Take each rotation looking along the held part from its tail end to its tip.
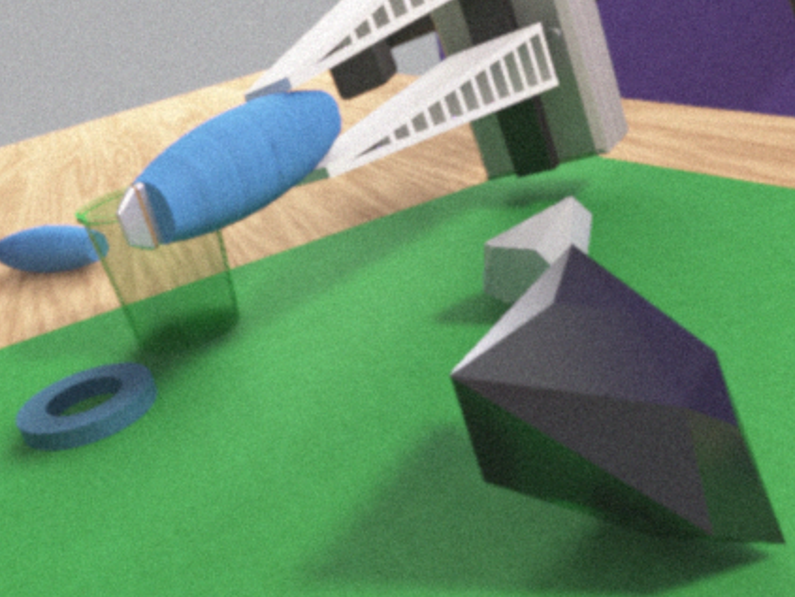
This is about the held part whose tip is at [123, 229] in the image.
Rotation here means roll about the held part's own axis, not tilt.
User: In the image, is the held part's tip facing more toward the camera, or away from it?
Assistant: toward
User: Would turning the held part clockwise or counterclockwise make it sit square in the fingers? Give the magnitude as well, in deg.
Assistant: clockwise, 10°
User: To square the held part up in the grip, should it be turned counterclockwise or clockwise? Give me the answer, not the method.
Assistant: clockwise
